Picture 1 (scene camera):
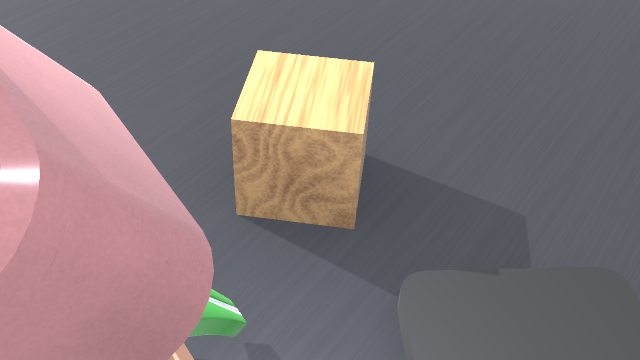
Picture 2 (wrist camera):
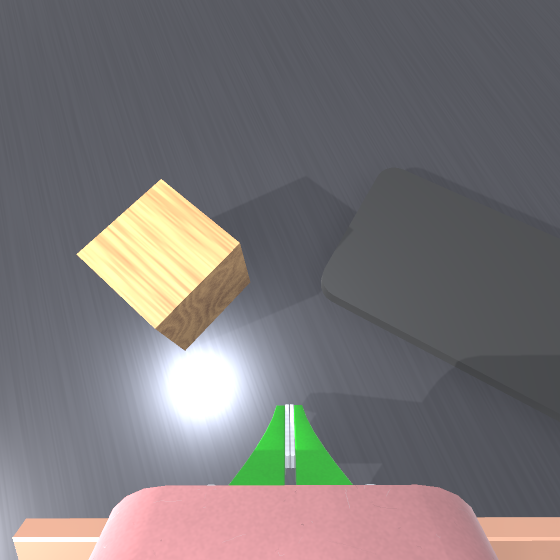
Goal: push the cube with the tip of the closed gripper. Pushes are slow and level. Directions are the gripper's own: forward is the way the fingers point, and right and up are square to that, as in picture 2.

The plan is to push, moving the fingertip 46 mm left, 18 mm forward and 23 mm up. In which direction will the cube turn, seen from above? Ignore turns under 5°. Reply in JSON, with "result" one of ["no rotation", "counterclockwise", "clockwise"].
{"result": "clockwise"}

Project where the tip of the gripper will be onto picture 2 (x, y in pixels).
(171, 332)

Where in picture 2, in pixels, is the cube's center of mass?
(173, 269)

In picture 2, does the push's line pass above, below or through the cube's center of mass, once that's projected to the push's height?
Below it

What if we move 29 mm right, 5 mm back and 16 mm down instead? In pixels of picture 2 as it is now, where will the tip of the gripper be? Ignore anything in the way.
(368, 455)
